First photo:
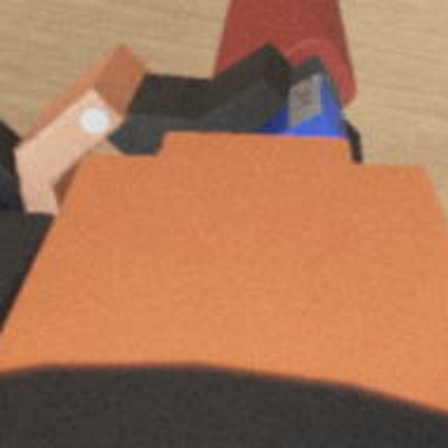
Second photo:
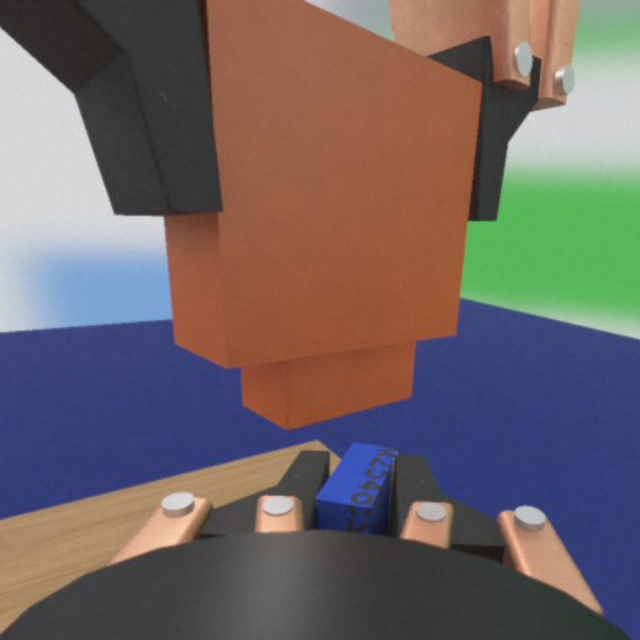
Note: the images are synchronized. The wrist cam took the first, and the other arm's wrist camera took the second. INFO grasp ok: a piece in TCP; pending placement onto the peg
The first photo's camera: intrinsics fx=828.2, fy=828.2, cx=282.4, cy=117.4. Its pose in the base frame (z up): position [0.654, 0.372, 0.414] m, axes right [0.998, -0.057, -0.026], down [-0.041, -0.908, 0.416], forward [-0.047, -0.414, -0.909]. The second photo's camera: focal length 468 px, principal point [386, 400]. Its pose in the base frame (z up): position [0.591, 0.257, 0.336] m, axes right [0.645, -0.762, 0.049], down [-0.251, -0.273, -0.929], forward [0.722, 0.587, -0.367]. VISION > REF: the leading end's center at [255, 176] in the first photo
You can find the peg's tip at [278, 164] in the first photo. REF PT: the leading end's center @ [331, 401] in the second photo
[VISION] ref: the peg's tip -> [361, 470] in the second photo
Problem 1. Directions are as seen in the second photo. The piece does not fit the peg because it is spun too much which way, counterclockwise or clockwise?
clockwise
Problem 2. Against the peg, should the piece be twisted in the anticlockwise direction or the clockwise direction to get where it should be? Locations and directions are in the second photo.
anticlockwise
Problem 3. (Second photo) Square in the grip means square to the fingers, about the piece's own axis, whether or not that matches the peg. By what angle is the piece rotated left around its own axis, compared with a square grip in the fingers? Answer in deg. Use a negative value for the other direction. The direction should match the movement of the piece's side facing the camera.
0
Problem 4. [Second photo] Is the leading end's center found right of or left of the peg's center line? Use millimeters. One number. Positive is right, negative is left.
-6
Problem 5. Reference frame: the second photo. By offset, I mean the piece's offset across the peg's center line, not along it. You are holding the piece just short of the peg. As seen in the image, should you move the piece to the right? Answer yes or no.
Yes
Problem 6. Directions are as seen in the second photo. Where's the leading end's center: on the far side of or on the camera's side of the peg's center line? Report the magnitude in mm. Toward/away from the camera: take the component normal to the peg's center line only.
Far side, 1 mm
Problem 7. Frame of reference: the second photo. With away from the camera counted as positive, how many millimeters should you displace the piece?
-1 mm
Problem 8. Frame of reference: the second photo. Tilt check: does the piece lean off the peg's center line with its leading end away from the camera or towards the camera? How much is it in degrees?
Towards, 1 degree
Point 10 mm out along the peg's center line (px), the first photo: [278, 194]
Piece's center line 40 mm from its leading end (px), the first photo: [250, 348]
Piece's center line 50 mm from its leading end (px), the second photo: [338, 65]
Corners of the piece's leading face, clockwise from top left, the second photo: [240, 405], [363, 379], [413, 398], [286, 431]
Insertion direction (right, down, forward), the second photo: [-0.05, 0.94, 0.34]
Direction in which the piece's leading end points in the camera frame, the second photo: [-0.06, 0.95, 0.32]
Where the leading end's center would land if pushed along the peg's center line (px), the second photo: [330, 467]
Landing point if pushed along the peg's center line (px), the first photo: [258, 139]
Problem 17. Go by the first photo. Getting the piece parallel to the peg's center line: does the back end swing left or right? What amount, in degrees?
Left, 1 degree
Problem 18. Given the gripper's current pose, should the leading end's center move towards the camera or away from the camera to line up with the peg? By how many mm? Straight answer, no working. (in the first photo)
Away, 4 mm
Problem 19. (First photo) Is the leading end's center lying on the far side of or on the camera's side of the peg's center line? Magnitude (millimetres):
Camera's side, 4 mm
